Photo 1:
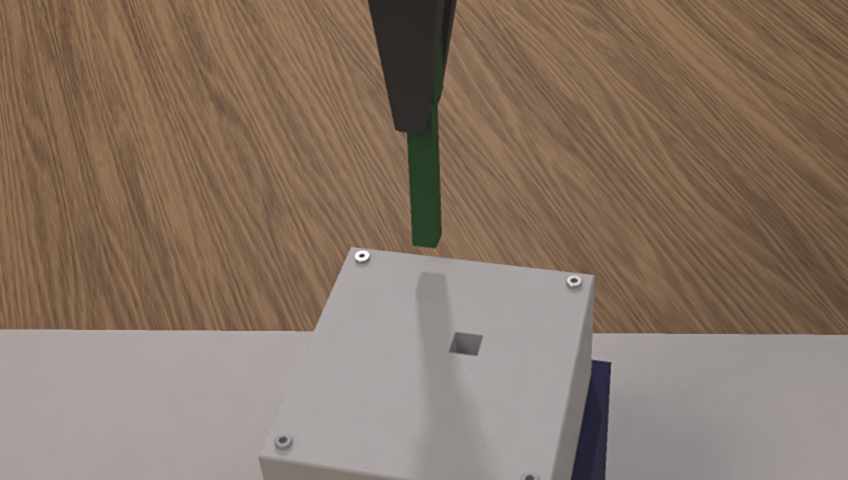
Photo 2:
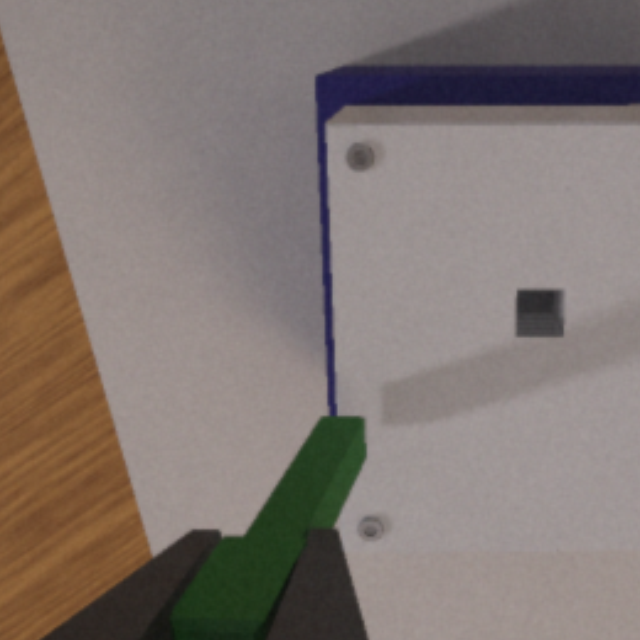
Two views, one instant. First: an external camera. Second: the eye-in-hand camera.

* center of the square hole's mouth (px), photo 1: x=466, y=343
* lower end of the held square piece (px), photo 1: x=427, y=241
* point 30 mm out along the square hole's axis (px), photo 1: x=461, y=267
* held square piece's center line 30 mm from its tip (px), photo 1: x=423, y=157
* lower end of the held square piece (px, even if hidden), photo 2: x=344, y=436
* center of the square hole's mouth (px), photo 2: x=540, y=313
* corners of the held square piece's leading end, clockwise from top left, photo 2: x=324, y=417, x=363, y=418, x=364, y=454, x=326, y=453
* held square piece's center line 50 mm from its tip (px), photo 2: x=269, y=571
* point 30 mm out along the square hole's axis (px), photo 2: x=560, y=363
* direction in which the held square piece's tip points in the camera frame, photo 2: [0.10, -0.31, 0.95]
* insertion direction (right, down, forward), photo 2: [-0.02, -0.31, 0.95]
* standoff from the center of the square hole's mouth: 7.4 mm
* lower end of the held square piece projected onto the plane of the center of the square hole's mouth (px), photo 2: x=347, y=421
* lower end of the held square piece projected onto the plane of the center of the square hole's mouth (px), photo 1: x=428, y=259

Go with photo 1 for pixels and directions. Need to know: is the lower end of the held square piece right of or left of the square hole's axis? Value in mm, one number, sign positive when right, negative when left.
-9.3

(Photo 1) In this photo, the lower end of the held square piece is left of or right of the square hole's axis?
left

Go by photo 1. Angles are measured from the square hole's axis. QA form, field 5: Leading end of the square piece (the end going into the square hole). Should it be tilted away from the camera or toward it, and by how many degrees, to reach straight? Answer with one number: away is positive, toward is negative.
7°

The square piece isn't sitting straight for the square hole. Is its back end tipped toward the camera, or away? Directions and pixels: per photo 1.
Away

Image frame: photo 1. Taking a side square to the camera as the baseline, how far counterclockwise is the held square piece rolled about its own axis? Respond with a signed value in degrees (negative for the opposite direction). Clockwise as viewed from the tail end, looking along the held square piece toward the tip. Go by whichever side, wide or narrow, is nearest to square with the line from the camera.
-16

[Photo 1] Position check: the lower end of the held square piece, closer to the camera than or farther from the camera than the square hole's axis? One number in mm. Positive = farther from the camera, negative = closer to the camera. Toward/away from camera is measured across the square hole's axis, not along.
38.2

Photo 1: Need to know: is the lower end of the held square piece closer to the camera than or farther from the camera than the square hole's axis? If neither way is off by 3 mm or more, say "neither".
farther

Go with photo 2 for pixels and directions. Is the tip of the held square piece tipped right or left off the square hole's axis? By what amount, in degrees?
right, 7°

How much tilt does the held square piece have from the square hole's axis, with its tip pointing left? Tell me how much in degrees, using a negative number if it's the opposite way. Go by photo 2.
-7
